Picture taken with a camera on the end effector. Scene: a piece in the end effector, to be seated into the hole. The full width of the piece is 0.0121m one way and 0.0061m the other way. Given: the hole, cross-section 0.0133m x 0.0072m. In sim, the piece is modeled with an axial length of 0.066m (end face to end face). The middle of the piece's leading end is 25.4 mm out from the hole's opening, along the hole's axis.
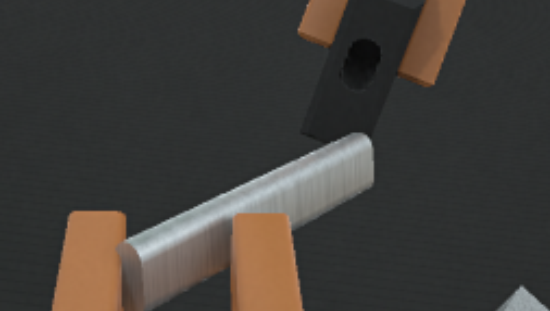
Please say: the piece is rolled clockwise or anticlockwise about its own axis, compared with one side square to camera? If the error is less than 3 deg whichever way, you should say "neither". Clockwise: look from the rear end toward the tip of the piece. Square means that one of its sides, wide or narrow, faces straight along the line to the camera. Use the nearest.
Clockwise
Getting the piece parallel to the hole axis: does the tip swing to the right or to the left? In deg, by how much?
25.1 deg left
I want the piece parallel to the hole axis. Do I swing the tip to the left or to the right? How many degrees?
25.1 deg left
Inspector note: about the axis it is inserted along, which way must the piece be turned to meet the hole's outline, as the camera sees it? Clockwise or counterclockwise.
clockwise
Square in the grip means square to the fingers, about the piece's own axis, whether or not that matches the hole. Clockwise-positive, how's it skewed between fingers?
-6.9°
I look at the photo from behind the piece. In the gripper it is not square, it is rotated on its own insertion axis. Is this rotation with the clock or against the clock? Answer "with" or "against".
against
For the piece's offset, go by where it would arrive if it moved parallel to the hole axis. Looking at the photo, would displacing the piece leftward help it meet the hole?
Yes
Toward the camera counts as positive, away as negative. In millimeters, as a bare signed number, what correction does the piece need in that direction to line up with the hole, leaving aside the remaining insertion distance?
8
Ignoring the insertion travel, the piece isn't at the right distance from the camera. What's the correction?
Bring it closer to the camera.
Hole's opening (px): (360,65)
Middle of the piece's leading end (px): (360,160)
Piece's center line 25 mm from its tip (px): (288,198)
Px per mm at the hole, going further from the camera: 3.9
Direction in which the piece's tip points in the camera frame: [0.66, -0.11, 0.74]
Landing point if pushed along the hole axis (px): (378,107)
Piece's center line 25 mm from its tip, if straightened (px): (339,227)
